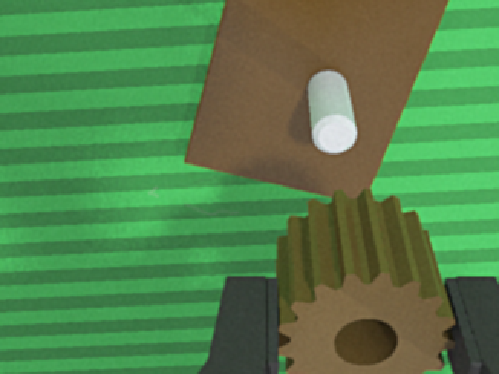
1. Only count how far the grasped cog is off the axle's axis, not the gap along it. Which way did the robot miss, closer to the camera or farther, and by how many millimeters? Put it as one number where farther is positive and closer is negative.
+1.4 mm
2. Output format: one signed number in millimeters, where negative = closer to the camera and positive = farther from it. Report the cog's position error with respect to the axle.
1.4
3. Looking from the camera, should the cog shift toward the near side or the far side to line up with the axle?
Near side
